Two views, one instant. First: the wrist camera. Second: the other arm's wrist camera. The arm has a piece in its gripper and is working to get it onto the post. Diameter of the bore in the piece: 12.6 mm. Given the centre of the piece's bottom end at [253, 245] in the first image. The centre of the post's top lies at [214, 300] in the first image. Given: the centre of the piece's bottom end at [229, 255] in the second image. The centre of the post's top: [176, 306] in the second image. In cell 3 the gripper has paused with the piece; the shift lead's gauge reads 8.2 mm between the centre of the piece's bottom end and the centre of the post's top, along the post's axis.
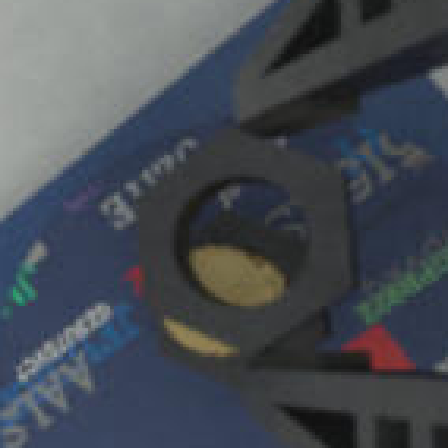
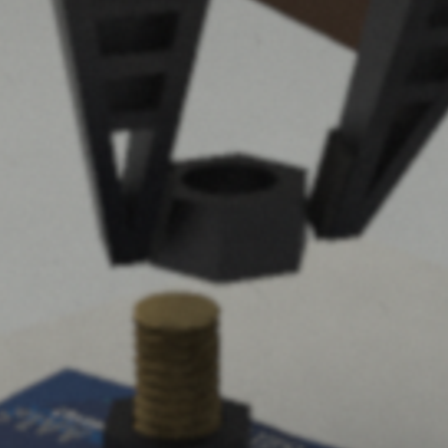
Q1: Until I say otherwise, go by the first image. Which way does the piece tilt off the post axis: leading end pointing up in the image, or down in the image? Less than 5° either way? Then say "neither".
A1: neither
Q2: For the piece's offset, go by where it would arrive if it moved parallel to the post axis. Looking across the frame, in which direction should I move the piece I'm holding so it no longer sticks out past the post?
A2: To the left.
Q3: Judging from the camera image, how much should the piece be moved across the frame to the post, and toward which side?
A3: 5.0 mm toward the left
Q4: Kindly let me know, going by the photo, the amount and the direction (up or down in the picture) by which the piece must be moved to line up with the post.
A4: Down, 5.7 mm
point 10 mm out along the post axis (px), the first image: [199, 300]
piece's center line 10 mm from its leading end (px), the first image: [239, 241]
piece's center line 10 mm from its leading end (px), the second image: [229, 180]
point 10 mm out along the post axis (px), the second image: [175, 233]
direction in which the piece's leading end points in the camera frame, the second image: [-0.01, 0.87, 0.49]
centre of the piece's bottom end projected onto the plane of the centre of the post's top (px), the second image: [229, 315]
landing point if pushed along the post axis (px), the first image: [263, 247]
